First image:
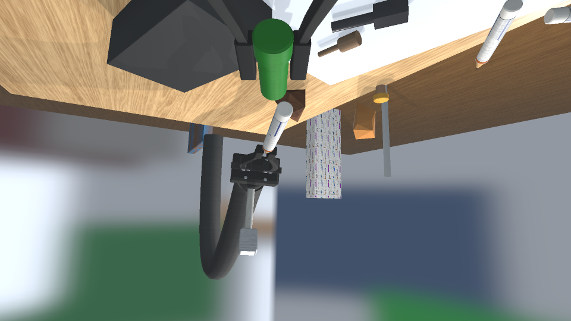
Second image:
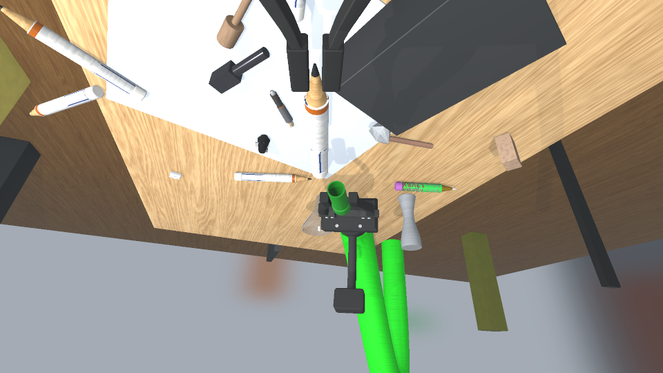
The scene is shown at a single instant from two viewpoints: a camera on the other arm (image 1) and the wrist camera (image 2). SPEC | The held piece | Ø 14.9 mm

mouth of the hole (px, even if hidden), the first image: x=273, y=88
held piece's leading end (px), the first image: x=285, y=108
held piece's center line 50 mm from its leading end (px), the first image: x=275, y=129
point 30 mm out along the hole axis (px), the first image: x=273, y=106
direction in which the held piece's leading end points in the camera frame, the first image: [0.19, -0.27, -0.94]
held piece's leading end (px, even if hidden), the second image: x=319, y=171
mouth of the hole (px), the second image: x=335, y=189
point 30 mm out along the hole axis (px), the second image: x=331, y=177
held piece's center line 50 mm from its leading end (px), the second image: x=318, y=145
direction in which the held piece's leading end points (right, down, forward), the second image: [0.00, 0.37, 0.93]
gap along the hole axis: 37.8 mm
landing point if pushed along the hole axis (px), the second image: x=326, y=187
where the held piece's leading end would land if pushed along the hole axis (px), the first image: x=287, y=86

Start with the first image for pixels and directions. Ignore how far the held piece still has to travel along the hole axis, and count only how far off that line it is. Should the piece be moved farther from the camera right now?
No

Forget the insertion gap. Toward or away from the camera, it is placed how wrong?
Too far away from the camera

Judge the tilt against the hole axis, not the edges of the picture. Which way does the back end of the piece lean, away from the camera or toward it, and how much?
Toward the camera, 2 degrees.

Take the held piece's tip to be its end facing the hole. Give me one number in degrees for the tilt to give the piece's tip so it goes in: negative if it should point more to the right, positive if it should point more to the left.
+9°

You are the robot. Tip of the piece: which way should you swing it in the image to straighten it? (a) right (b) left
b

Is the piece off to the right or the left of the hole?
It's off to the right.

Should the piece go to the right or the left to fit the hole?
It should go to the left.
